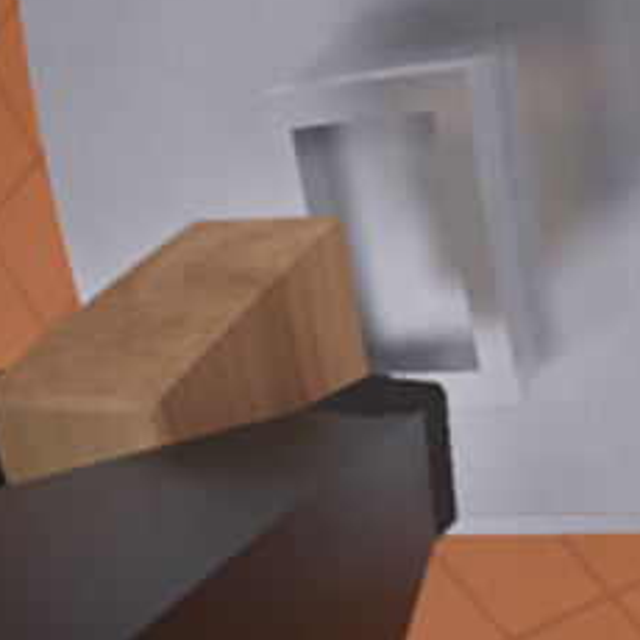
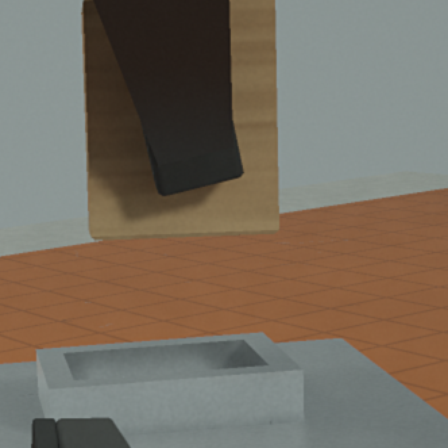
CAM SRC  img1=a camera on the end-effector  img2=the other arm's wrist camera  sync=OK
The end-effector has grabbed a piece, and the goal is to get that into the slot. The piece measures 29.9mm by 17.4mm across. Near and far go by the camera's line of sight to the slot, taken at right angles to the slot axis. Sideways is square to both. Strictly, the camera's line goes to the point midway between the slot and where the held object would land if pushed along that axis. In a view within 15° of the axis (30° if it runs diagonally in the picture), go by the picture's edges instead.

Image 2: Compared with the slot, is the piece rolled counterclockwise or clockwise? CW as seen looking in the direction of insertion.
clockwise

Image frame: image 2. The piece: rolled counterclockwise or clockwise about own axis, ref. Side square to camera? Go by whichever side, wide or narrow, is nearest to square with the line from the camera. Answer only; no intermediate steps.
counterclockwise

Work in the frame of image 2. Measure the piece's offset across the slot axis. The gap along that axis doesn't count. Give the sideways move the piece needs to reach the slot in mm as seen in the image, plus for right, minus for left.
-3.8 mm

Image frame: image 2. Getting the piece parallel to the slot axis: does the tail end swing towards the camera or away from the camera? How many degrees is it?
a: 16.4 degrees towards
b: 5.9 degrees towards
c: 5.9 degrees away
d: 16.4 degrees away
b

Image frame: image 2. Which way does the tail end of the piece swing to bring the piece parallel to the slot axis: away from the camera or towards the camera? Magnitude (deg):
towards, 5.9 degrees

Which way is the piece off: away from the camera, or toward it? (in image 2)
toward

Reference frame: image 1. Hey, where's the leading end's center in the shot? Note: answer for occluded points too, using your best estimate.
(293, 354)

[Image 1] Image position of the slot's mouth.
(383, 251)

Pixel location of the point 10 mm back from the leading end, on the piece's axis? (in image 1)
(256, 401)

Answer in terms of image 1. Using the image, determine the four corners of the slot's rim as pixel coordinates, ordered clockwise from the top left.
(290, 128), (433, 110), (481, 371), (345, 376)

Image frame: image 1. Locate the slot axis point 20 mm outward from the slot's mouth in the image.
(307, 317)

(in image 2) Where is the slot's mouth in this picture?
(162, 359)

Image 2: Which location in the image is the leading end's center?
(180, 234)

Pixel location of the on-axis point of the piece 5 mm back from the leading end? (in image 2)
(179, 204)

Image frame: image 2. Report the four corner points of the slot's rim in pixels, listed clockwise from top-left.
(62, 353), (243, 339), (269, 365), (73, 380)

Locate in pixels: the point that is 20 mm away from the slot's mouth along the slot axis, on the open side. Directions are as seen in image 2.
(157, 242)

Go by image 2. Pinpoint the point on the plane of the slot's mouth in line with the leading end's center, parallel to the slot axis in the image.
(185, 360)

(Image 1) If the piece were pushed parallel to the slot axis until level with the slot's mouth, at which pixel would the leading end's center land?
(374, 280)
